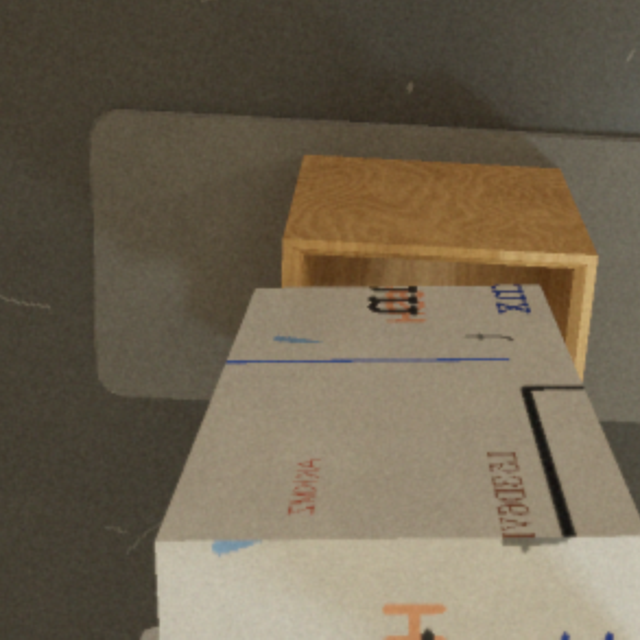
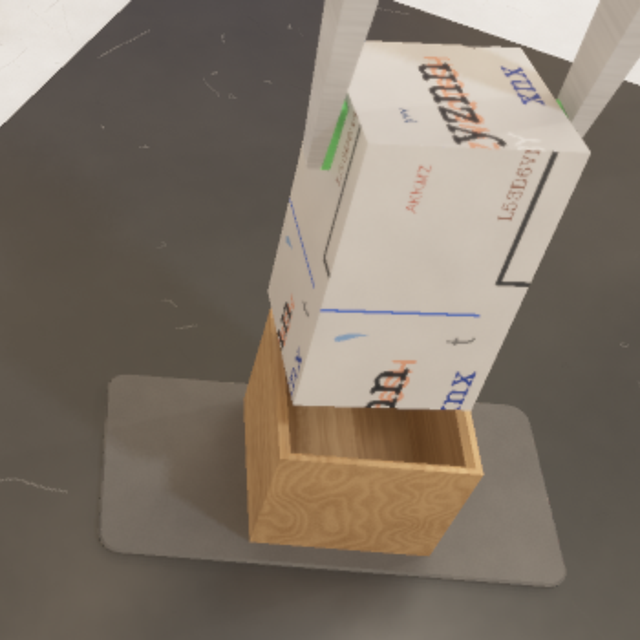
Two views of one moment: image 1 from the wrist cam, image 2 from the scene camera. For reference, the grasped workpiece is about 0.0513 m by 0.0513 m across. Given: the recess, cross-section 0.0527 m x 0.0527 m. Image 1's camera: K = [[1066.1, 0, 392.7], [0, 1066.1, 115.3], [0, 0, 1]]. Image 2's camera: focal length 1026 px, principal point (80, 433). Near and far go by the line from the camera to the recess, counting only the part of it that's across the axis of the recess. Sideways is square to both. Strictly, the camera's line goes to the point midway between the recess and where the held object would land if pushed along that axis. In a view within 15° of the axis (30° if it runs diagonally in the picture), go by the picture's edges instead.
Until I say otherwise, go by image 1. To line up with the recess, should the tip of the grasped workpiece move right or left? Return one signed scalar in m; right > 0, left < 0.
0.006
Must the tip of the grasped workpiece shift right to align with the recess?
yes
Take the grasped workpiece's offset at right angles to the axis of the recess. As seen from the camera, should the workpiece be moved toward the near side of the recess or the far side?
far
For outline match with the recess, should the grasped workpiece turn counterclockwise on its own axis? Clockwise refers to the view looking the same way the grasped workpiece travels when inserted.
no
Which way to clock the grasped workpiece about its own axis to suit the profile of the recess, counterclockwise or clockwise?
clockwise
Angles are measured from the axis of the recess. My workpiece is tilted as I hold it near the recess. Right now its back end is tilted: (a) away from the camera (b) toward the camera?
b
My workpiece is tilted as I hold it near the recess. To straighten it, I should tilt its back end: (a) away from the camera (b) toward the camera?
a
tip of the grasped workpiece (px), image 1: (399, 420)
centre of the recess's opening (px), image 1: (430, 386)
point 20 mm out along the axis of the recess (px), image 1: (433, 445)
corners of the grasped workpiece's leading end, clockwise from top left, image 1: (255, 288), (539, 285), (536, 547), (264, 550)
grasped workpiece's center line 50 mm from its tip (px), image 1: (401, 580)
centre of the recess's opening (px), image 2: (371, 387)
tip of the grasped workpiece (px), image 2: (364, 347)
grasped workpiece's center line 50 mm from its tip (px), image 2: (411, 206)
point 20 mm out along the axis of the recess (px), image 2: (390, 345)
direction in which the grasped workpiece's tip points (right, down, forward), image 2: [-0.05, 0.69, 0.72]
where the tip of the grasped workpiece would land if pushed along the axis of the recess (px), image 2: (350, 380)
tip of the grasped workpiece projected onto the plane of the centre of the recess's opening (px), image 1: (398, 375)
